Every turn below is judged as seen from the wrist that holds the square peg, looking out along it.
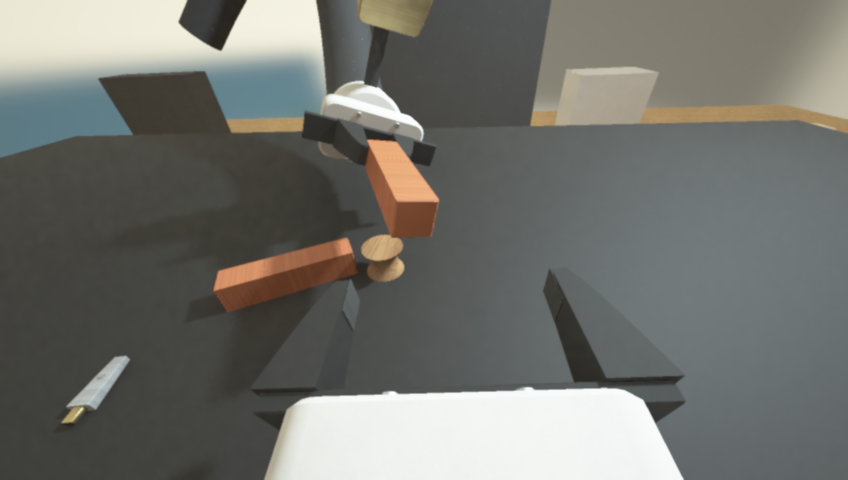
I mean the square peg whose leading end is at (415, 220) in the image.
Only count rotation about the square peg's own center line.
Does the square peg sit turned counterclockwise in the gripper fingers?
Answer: No

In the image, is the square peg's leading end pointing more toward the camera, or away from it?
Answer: Toward
